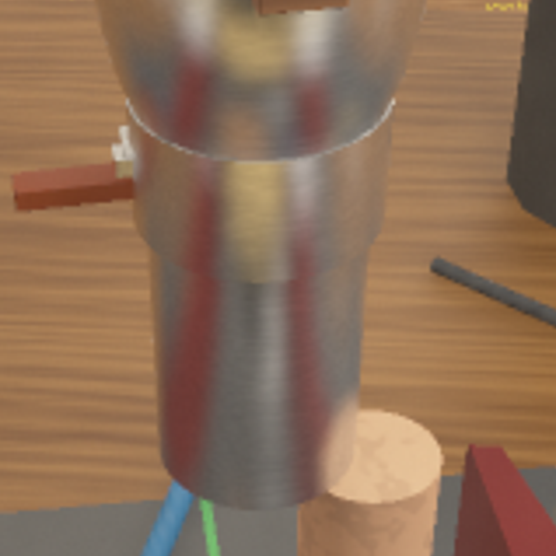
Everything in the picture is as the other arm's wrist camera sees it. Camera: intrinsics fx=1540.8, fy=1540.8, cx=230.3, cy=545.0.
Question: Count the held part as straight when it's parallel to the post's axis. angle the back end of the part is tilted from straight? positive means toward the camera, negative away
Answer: +2°
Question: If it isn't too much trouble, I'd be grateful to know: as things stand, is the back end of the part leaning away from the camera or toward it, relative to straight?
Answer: Toward
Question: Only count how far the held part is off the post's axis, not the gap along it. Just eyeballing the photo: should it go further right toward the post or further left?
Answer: It should go further right.
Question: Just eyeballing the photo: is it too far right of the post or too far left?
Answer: It's too far left.
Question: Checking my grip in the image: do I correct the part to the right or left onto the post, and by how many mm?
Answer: Right, 9.6 mm
